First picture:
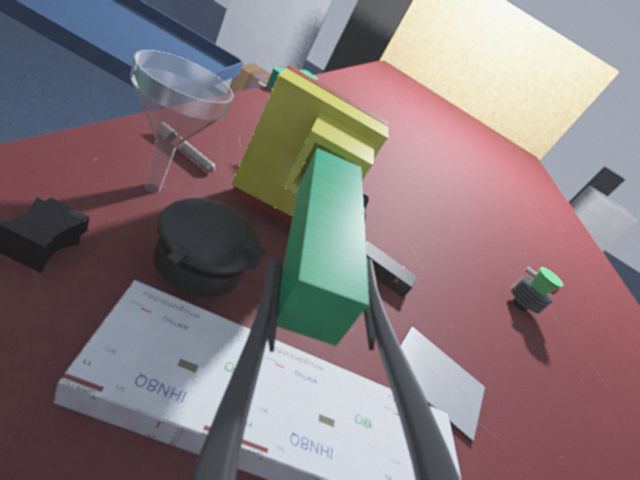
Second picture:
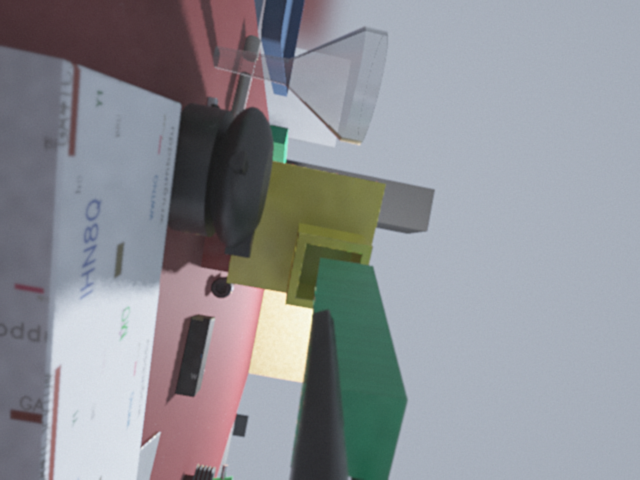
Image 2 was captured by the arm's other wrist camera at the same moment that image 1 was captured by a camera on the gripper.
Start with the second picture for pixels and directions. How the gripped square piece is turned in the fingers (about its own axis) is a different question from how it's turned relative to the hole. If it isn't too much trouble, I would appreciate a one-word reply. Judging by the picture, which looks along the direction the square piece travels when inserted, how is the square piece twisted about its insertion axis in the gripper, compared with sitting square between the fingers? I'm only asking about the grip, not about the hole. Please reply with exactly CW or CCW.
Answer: CW
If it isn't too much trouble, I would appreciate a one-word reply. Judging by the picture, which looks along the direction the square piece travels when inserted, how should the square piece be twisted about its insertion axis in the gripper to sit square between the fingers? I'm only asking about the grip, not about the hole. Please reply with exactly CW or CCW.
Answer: CCW
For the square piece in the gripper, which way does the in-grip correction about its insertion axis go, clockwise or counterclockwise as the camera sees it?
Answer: counterclockwise
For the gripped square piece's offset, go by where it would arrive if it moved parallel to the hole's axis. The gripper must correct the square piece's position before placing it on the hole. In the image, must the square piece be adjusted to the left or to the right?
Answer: To the left
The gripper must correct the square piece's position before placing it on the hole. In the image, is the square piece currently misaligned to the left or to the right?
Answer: To the right
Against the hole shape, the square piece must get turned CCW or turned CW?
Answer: CW
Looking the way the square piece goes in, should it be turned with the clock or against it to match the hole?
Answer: With it
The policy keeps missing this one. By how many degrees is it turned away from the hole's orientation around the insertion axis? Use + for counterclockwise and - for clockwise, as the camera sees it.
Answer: 3°
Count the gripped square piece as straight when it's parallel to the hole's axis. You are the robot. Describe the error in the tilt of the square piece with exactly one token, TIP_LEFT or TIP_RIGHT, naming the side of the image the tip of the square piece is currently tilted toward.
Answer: TIP_RIGHT
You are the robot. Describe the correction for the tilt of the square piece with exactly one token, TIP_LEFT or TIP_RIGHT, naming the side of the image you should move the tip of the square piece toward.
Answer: TIP_LEFT
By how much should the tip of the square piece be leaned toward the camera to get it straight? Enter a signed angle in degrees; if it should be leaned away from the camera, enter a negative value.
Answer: -4°
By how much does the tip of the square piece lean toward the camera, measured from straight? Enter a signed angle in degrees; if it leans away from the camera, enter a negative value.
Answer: 4°
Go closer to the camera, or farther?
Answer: Closer.
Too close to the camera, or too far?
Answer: Too far.
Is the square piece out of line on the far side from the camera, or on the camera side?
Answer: On the far side from the camera, 3.0 mm.
